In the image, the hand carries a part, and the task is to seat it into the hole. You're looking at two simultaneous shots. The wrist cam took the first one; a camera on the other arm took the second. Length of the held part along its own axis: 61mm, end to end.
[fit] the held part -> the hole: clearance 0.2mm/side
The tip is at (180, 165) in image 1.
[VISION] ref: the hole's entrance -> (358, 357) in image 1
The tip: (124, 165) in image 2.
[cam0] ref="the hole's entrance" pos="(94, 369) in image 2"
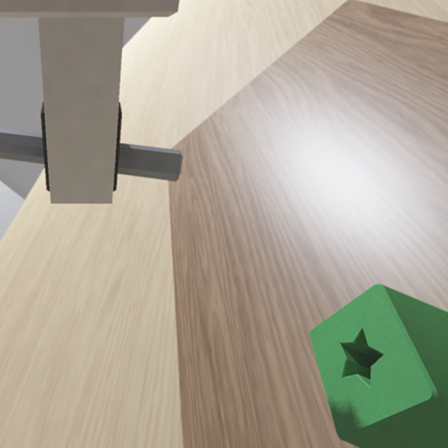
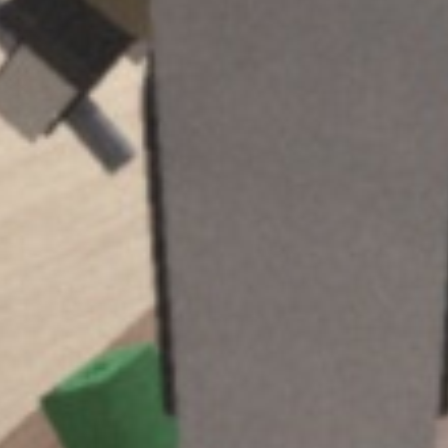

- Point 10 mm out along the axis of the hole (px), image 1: (302, 334)
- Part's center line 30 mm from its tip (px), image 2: (34, 60)
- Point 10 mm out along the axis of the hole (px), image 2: (71, 326)
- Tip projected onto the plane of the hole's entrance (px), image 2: (190, 296)
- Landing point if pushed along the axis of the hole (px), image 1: (301, 215)
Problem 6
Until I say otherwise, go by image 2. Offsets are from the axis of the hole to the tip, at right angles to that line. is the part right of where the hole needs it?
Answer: yes
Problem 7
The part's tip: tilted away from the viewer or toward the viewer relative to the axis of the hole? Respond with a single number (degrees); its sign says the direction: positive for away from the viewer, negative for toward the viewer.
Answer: -11
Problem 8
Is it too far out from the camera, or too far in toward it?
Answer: Too far out from the camera, 26.8 mm.
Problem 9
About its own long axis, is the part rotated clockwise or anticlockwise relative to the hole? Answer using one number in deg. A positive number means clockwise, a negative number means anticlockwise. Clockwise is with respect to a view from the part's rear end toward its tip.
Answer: -2
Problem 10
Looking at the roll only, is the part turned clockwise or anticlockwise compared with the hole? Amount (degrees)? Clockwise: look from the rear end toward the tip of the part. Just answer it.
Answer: Anticlockwise, 2°
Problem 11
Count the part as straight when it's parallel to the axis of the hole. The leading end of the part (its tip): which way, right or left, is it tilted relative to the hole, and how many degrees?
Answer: Right, 14°
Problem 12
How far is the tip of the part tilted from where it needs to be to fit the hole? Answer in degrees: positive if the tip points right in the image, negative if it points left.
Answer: +14°
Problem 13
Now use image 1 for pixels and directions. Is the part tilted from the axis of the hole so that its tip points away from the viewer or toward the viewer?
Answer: Toward
